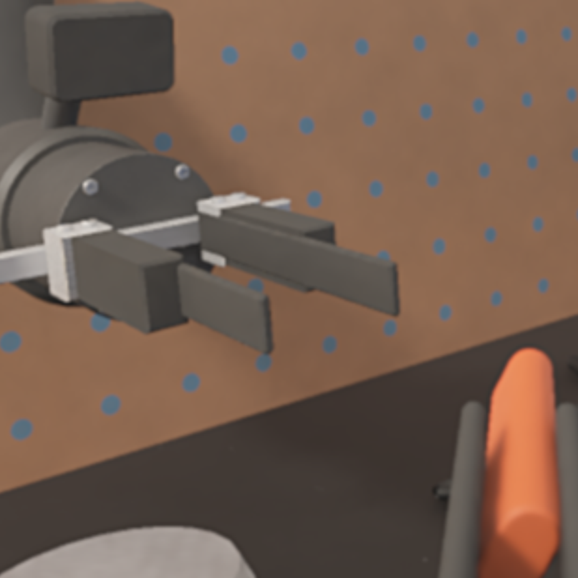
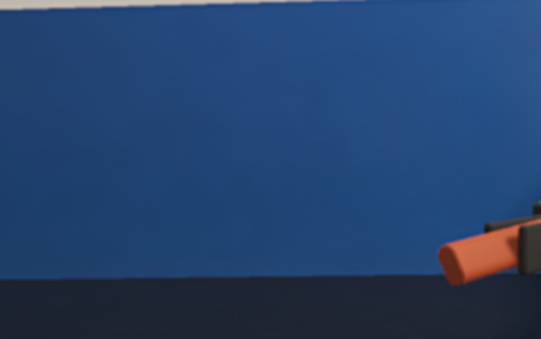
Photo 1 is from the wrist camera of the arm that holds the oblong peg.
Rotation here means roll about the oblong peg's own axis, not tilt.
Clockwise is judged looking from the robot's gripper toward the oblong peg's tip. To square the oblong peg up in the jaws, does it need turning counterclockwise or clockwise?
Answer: Counterclockwise
